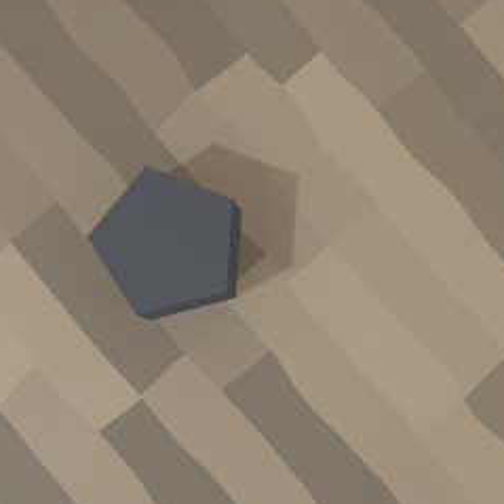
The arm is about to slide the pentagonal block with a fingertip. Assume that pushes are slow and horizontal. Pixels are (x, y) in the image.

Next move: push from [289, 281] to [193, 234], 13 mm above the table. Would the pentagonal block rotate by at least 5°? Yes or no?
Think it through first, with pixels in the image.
In the image, it goes mostly left.
The center of mass is at [171, 246].
The push's line passes above the center of mass.
Pushing left, above the center of mass, turns it counterclockwise.
Answer: Yes
